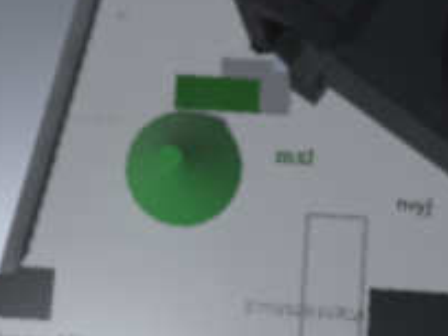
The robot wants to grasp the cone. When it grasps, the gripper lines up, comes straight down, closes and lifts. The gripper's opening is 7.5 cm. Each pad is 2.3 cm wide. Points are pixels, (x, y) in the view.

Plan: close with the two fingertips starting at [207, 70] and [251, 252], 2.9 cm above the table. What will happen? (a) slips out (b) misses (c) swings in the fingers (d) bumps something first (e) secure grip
a
